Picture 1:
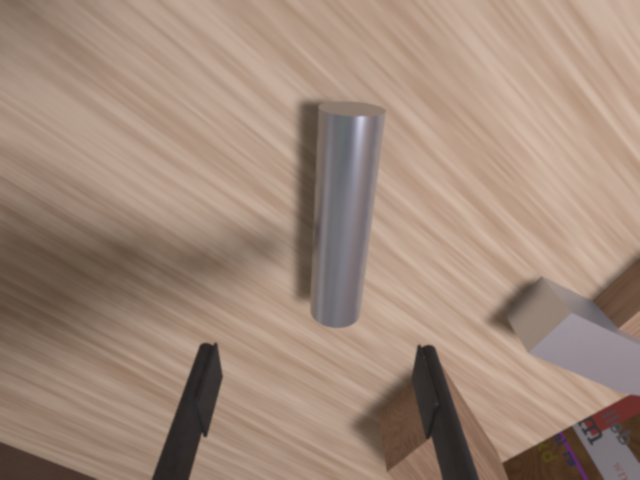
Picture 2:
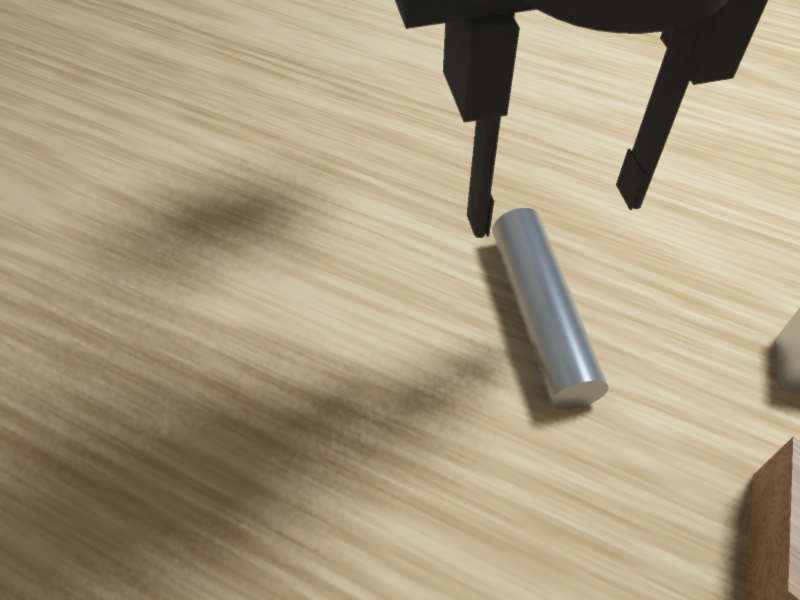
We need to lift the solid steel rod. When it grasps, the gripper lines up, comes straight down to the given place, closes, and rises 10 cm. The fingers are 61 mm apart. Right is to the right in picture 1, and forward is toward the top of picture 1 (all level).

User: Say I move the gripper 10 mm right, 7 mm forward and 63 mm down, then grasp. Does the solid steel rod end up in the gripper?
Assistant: No

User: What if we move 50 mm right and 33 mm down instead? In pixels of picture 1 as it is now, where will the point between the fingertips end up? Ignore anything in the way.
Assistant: (447, 295)

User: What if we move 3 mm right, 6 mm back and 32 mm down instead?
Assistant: (325, 309)

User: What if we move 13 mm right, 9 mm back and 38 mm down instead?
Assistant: (348, 305)

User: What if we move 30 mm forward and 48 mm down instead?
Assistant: (318, 206)

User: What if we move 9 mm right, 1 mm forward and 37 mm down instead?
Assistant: (339, 286)

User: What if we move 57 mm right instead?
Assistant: (498, 361)
